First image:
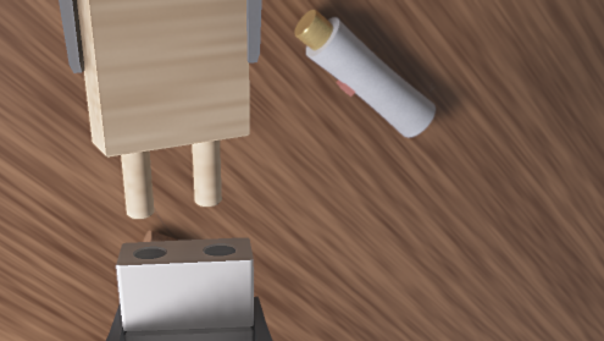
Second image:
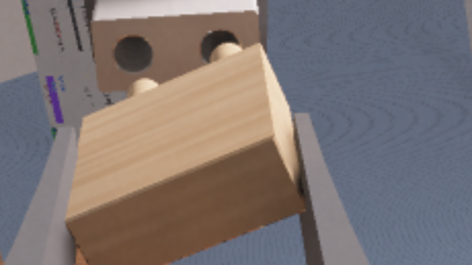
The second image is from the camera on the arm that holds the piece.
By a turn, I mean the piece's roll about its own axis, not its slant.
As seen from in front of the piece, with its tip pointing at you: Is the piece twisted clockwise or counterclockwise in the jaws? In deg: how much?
Clockwise, 21°
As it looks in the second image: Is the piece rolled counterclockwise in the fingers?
Yes
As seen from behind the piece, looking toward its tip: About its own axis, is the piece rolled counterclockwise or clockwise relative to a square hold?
Counterclockwise
